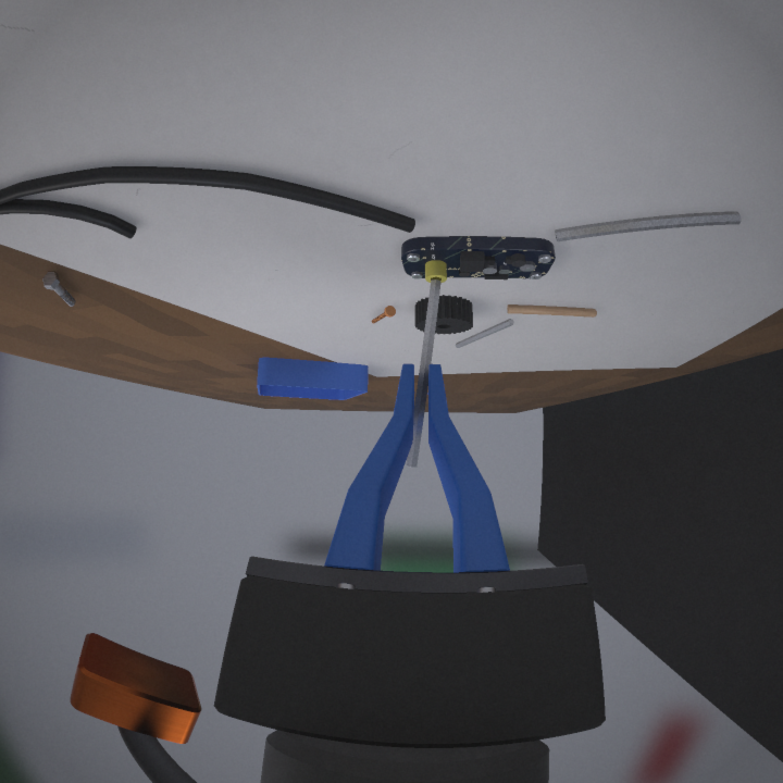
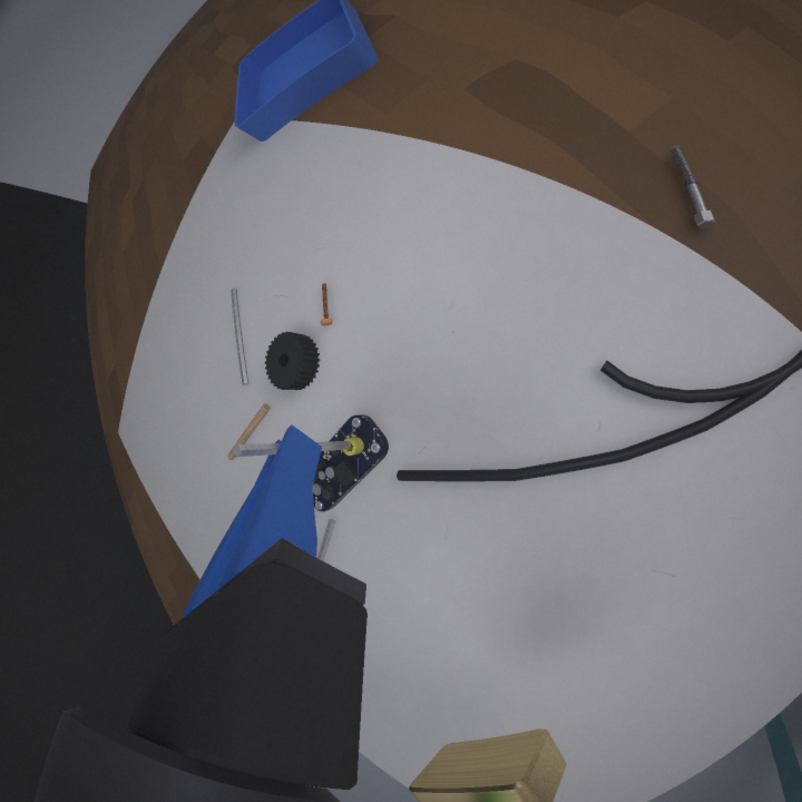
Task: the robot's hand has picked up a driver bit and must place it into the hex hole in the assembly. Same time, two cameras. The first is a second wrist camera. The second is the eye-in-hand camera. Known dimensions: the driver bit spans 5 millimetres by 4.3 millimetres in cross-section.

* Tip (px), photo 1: (436, 281)
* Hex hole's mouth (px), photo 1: (436, 279)
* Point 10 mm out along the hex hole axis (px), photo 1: (436, 300)
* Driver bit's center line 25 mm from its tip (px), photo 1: (429, 335)
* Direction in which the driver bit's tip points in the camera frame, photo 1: [0.14, -0.98, 0.11]
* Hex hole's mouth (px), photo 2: (349, 446)
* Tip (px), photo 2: (347, 445)
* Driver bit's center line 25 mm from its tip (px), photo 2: (321, 446)
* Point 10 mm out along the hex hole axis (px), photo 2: (337, 448)
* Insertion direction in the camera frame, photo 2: [0.47, 0.00, 0.88]
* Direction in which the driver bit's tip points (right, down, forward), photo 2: [0.37, 0.07, 0.92]
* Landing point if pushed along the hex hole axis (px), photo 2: (348, 445)
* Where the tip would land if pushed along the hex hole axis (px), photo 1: (436, 280)
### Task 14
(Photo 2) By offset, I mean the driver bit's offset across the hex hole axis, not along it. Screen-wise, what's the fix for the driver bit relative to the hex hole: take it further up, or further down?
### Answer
Take it further down on the screen.
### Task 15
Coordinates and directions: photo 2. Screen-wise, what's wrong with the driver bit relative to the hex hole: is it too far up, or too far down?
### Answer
It's too far up on the screen.
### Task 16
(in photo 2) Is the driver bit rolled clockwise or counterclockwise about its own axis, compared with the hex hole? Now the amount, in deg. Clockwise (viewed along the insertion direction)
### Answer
Unclear from this view: probably between 28 deg clockwise and 0 deg. I'd look again from closer, or from another side.
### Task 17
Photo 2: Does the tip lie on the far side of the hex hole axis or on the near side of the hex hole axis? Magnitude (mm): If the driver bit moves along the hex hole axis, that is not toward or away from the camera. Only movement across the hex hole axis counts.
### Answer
0.6 mm to the far side
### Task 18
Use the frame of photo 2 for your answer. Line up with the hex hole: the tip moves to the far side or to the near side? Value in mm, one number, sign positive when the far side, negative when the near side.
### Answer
-0.6
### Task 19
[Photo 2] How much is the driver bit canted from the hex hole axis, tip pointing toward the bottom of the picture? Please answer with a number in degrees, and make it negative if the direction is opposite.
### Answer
3
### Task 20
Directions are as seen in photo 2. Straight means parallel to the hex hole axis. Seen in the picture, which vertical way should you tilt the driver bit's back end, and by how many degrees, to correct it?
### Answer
Down, 3°
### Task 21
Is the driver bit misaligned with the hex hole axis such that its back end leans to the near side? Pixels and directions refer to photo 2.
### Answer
Yes
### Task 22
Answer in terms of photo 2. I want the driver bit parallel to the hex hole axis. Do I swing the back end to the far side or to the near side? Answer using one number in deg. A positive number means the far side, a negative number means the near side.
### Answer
6
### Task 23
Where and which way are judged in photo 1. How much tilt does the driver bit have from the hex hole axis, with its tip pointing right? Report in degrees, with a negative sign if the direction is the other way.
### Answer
7
